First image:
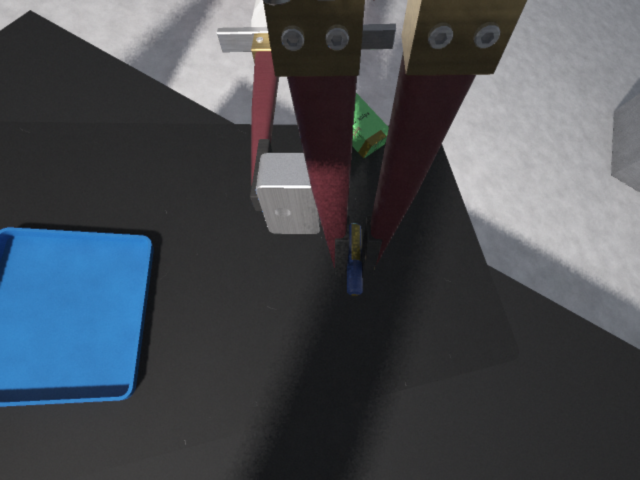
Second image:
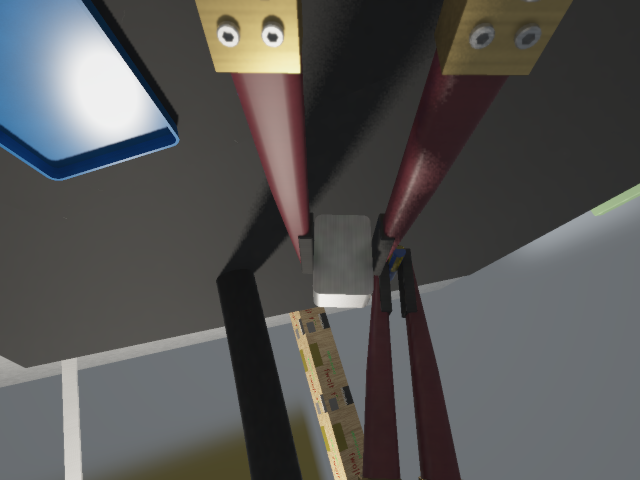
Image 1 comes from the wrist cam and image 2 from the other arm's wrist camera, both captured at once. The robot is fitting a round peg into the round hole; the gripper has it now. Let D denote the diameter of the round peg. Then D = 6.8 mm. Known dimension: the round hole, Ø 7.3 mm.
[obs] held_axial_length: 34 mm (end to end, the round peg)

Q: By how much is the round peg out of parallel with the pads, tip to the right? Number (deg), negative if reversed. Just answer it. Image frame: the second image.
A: 0
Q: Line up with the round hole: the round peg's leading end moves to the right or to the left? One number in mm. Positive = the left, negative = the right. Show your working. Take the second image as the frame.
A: Tip at (399, 250), round hole at (333, 269)
Gap along the axis ≈ 0.2 mm
Pushed straight in, it lands at (399, 250)
Its miss has a component of 58.2 px to the right
Scale that way ≈ 2.04 px/mm
Offset = 58.2 / 2.04 = 28.5 mm
So: 28.5
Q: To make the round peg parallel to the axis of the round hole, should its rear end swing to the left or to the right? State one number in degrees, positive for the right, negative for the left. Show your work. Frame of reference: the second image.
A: Tip at (399, 250)
20 mm back along its center line: (392, 266)
If it were straight, that would be at (392, 266)
The difference has a component of 0.0 px to the left
At about 1.85 px/mm, that's 0.0 / 1.85 = 0.0 mm
Its rear end leans asin(0.0 / 20) = 0° that way
So: 0
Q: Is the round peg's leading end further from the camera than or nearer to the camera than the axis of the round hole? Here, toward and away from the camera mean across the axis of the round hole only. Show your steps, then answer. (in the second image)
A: The second image: tip at (399, 250), round hole at (333, 269)
The first image: tip at (354, 226), round hole at (282, 212)
Let g be the gap along the axis, d the offset away from the second image's camera, and s the offset to the right in the second image
s ≈ 28.5 mm
In the second image it looks -12.4 mm out along the axis: 0.4 g - 0.9 d + 0.19 s = -12.4
In the first image it looks 2.8 mm out along the axis: 0.84 g + 0.48 d - 0.24 s = 2.8
Solving: g = 0.1 mm, d = 19.9 mm
So: further
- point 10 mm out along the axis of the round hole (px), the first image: (280, 231)
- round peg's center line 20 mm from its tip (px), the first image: (354, 264)
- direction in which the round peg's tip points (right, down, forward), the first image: [0.04, -0.89, 0.45]
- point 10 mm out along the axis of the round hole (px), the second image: (332, 277)
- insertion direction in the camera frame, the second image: [-0.01, -0.45, -0.89]
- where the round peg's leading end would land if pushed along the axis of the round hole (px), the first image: (354, 225)
